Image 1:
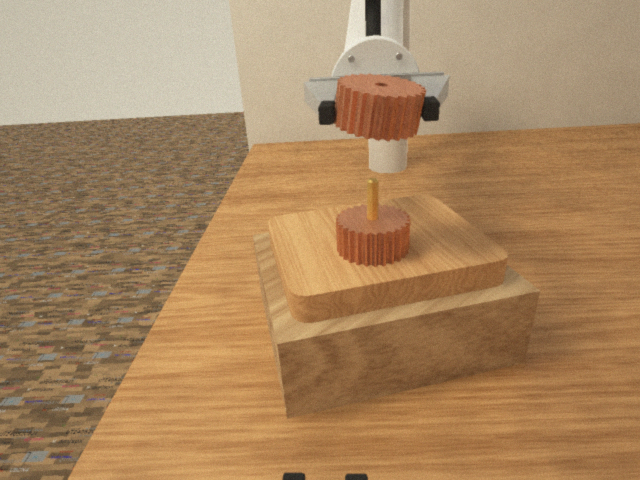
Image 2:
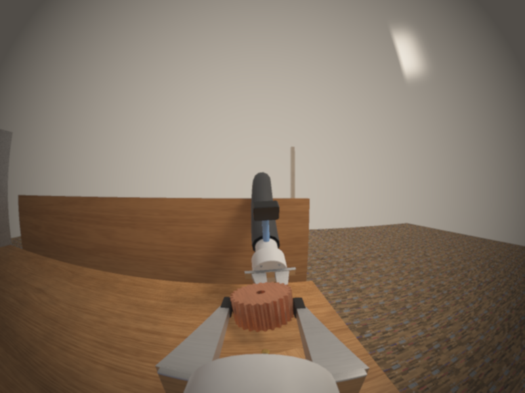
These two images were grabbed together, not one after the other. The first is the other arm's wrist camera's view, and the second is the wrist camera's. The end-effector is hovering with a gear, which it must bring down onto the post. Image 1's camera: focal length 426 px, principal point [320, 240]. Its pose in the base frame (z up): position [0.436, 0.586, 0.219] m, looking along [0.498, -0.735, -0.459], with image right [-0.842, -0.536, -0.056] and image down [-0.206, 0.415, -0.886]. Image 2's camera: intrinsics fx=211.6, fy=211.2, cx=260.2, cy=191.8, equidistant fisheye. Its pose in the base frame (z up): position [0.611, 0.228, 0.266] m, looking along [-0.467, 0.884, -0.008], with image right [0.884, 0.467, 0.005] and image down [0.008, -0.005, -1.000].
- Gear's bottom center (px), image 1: [375, 125]
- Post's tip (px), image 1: [372, 179]
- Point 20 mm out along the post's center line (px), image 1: [372, 147]
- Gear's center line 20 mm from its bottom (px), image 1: [380, 89]
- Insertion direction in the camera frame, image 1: [0.06, 0.89, 0.46]
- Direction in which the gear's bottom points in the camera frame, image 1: [-0.08, 0.83, 0.56]
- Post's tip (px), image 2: [265, 350]
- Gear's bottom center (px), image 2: [264, 316]
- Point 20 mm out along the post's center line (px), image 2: [265, 334]
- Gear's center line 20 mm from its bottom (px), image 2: [261, 295]
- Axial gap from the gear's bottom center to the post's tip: 34.3 mm
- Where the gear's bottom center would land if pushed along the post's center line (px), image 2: [263, 346]
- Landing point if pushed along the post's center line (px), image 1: [375, 182]
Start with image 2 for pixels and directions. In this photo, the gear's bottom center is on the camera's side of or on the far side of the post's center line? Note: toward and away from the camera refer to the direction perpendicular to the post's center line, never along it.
Far side
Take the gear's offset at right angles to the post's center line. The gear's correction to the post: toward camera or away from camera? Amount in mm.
Toward camera, 6.0 mm.
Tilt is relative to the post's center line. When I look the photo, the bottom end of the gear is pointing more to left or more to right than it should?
right
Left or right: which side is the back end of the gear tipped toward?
Left
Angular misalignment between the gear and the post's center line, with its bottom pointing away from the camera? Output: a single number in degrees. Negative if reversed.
-6
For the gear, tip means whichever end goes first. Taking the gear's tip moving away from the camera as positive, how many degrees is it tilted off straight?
-6°
